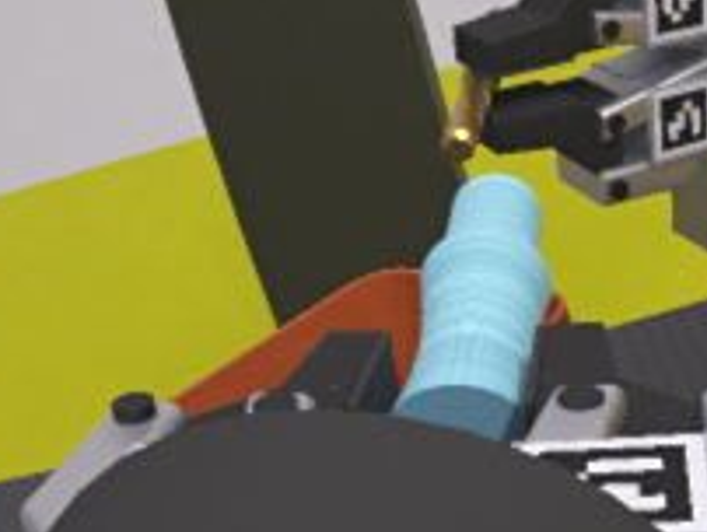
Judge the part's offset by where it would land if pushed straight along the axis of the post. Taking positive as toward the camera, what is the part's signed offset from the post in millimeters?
+3.6 mm
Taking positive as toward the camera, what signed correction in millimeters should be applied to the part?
-3.6 mm
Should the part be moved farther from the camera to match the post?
Yes
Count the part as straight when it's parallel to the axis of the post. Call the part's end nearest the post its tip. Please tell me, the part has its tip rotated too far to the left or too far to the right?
Too far to the left.
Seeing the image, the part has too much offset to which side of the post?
The right
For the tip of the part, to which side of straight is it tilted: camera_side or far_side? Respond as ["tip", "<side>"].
["tip", "camera_side"]
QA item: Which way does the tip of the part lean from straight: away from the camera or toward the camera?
The tip leans 2.1° toward the camera.
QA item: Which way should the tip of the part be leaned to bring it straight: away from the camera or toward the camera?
The tip should be leaned 2.1° away from the camera.
